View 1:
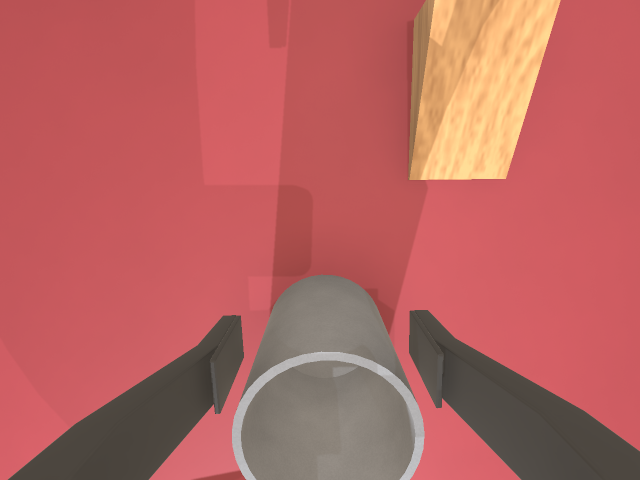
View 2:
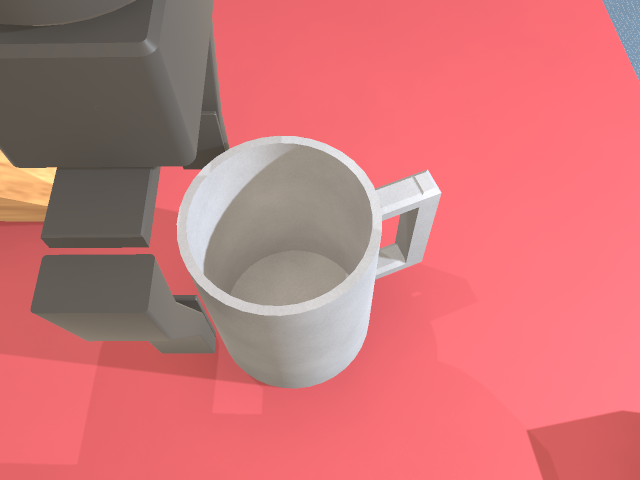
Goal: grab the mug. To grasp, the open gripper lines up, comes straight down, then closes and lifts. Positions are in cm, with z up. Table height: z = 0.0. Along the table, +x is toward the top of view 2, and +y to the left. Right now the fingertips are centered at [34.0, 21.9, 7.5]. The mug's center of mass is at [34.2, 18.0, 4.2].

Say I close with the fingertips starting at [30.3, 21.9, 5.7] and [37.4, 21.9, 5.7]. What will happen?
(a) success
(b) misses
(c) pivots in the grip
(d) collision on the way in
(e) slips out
e
